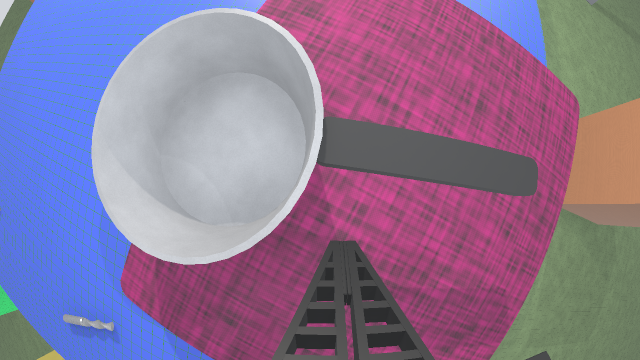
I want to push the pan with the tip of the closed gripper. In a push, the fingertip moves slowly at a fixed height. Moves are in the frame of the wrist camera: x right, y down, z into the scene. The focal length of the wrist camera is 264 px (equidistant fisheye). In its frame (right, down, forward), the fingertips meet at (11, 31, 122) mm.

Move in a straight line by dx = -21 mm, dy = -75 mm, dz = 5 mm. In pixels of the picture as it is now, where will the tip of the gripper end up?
(299, 93)

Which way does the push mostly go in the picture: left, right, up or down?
up

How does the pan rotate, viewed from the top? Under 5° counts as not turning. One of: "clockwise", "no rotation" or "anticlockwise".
anticlockwise
